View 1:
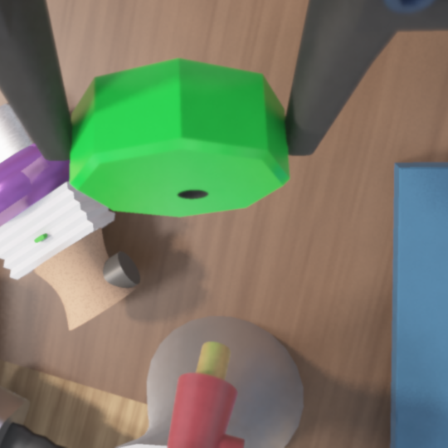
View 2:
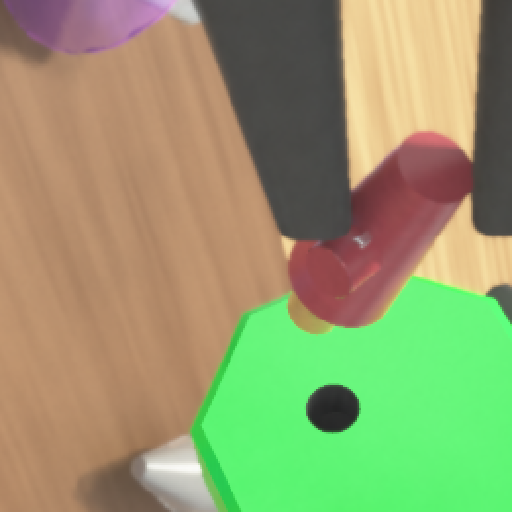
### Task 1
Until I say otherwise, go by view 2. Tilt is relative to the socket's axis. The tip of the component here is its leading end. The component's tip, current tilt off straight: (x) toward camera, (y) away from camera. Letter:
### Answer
y
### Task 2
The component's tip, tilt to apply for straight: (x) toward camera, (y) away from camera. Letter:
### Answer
x
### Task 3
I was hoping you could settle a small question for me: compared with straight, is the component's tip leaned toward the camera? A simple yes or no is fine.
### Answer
No
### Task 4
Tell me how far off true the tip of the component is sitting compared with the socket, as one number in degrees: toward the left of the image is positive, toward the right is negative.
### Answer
24°
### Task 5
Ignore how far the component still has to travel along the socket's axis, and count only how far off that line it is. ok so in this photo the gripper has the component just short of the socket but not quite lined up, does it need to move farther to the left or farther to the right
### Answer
farther to the right
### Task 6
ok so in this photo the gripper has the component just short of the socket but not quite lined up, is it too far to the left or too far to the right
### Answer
too far to the left
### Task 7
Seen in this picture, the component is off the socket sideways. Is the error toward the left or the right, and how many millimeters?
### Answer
Toward the left, 1.1 mm
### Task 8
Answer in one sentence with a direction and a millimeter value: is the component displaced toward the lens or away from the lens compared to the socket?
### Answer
It is displaced 3.8 mm toward the lens.
